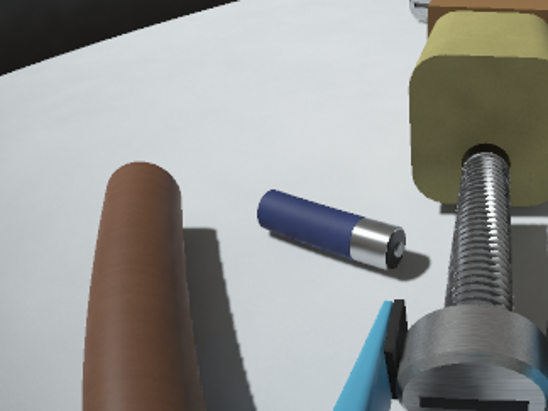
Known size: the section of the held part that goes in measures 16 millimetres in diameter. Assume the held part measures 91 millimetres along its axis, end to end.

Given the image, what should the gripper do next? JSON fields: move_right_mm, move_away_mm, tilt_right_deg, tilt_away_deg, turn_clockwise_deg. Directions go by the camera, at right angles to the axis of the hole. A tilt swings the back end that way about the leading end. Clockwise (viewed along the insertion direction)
{"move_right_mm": 0.0, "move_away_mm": -0.2, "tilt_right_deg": 0, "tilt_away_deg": 0, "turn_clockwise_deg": 0}
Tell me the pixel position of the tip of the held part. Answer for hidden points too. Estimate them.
(485, 172)
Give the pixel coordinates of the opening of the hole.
(485, 164)
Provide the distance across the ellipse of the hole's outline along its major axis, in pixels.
49 px
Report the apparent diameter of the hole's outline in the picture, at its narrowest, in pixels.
42 px
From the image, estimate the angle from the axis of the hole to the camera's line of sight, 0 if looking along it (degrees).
30 degrees
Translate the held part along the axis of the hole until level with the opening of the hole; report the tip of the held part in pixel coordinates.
(486, 165)
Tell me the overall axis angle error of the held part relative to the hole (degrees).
0 degrees
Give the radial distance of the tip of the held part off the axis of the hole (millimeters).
0 mm
